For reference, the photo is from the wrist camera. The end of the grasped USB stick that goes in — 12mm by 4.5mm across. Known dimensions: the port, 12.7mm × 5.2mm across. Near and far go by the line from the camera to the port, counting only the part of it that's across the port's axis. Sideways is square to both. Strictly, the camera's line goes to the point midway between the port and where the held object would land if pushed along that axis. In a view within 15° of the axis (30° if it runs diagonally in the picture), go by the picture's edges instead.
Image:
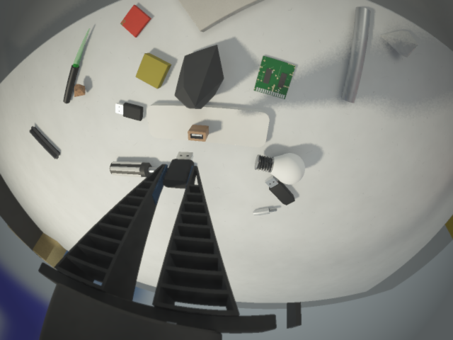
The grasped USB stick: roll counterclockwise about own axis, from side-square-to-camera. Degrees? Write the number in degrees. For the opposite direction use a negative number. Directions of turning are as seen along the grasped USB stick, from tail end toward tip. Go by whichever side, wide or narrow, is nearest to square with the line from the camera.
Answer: 22

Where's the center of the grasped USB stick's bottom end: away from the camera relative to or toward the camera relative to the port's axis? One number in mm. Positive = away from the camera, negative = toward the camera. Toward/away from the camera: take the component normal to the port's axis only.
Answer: -1.0

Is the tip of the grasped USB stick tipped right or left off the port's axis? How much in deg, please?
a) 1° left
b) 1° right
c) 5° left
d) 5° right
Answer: c

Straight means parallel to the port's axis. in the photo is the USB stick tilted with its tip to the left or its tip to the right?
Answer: left
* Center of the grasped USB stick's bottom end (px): (186, 154)
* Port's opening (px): (196, 136)
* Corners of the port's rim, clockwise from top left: (190, 133), (203, 134), (203, 139), (190, 138)
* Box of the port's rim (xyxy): [190, 133, 203, 139]
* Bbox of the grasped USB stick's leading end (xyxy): [178, 151, 193, 156]
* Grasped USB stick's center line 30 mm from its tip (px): (177, 178)
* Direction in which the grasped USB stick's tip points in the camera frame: [0.02, -0.59, 0.81]
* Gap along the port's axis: 33.0 mm
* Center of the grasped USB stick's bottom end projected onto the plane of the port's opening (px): (196, 135)
